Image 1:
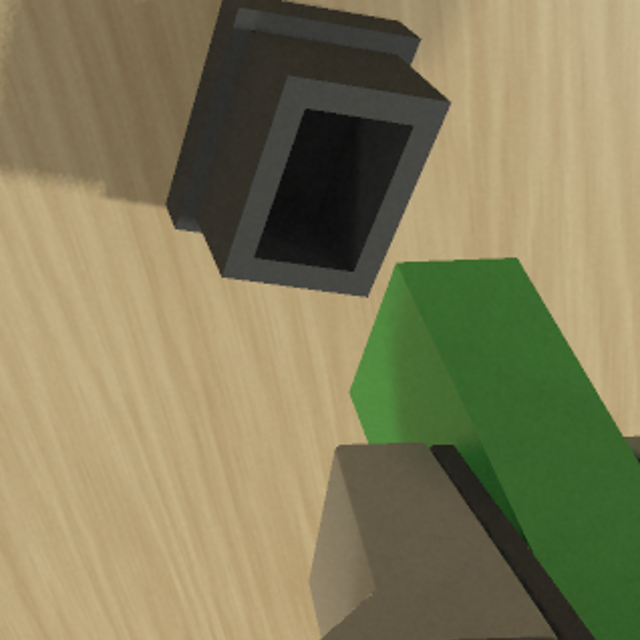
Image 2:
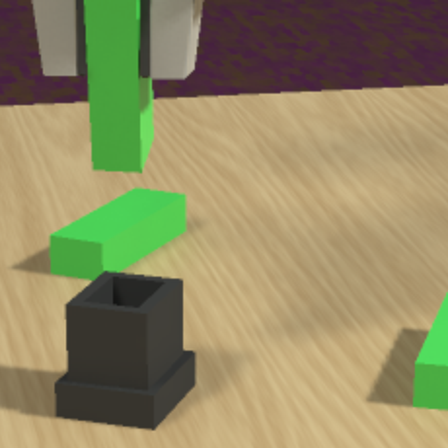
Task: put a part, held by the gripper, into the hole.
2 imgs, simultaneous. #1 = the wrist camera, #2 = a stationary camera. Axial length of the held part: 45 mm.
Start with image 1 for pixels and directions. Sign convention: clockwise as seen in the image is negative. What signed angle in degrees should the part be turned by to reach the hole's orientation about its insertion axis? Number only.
-10.3
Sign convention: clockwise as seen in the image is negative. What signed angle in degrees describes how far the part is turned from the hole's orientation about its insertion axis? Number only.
10.3
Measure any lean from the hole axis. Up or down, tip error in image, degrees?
Up 12.0°
